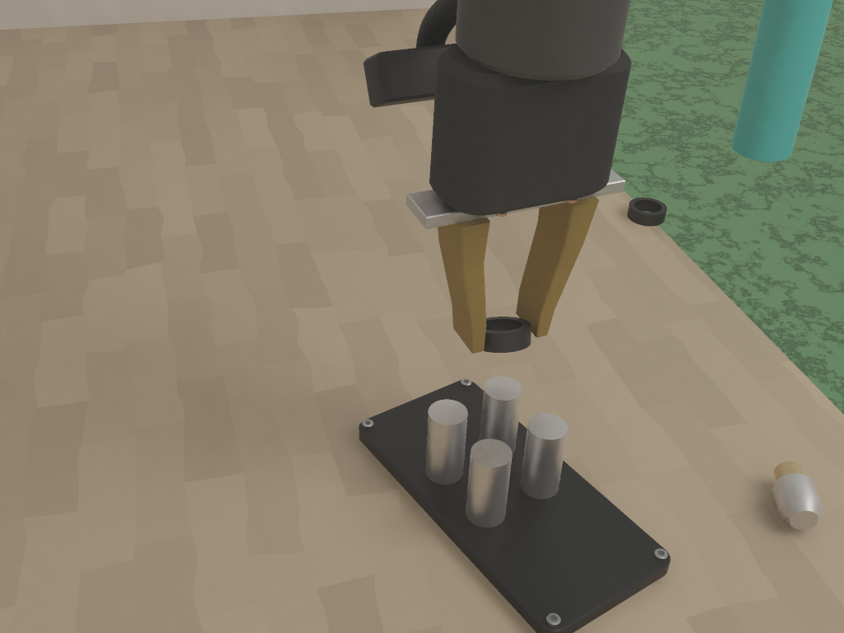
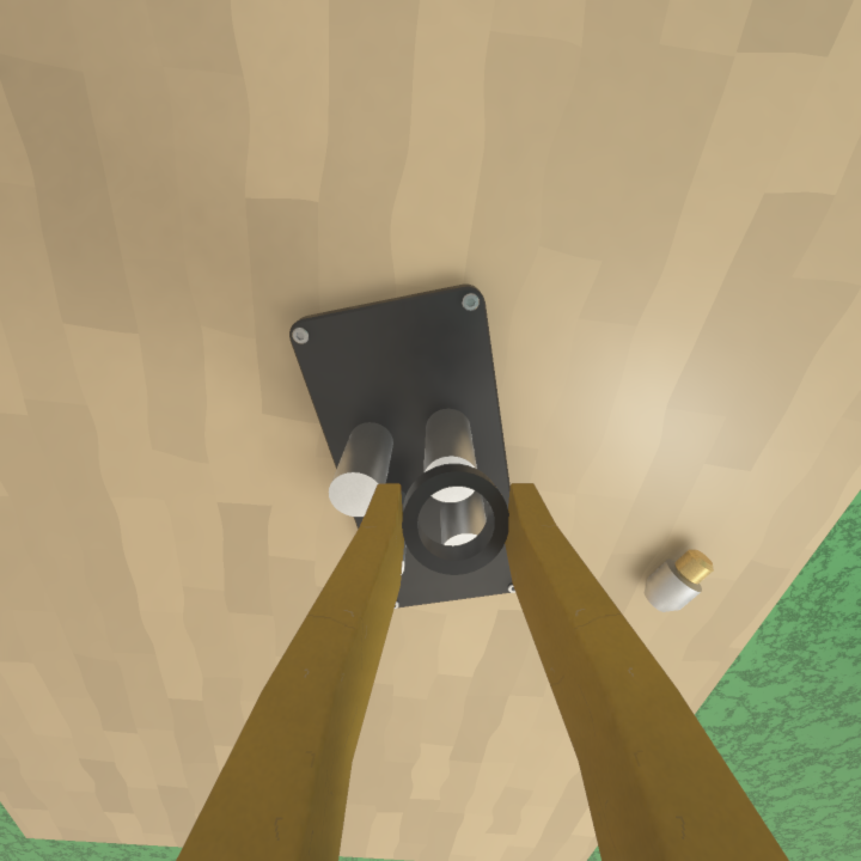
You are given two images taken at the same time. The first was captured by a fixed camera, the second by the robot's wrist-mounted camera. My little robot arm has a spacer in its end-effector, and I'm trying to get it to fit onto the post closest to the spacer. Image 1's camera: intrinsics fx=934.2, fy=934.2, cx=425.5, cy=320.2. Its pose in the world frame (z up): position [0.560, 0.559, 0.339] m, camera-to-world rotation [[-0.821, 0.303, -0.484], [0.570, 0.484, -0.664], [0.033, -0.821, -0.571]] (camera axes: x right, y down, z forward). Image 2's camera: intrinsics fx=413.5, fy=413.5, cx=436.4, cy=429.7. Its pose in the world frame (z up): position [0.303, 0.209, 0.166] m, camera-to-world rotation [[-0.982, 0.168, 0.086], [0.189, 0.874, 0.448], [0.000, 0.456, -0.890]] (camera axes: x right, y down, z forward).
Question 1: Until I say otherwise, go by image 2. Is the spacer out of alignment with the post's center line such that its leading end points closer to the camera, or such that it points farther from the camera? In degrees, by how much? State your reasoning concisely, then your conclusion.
Leading end at (452, 511)
10 mm back along its center line: (456, 524)
If it were straight, that would be at (454, 535)
The difference has a component of 9.3 px closer to the camera
At about 2.95 px/mm, that's 9.3 / 2.95 = 3.2 mm
Its rear end leans asin(3.2 / 10) = 19° that way, so its leading end points farther from the camera
=> Farther, 19°
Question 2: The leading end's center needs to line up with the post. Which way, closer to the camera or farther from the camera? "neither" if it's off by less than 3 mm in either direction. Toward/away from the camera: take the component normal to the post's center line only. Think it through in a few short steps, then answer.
Image 2: leading end at (452, 511), post at (450, 480)
Image 1: leading end at (501, 343), post at (503, 388)
Let g be the gap along the axis, d the offset away from image 2's camera, and s the offset to the right in image 2
s ≈ 0.1 mm
In image 2 it looks 9.0 mm out along the axis: 0.56 g + 0.83 d = 9.0
In image 1 it looks 21.4 mm out along the axis: 0.78 g - 0.51 d + 0.36 s = 21.4
Solving: g = 23.9 mm, d = -5.3 mm
=> Farther
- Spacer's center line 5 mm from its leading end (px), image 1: (501, 333)
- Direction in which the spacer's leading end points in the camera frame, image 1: [0.04, 0.96, 0.28]
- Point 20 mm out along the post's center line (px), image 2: (452, 517)
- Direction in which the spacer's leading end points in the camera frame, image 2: [-0.06, -0.15, 0.99]
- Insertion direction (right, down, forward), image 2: [0.00, -0.46, 0.89]
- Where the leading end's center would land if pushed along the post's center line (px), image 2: (450, 467)
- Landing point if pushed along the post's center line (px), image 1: (497, 382)
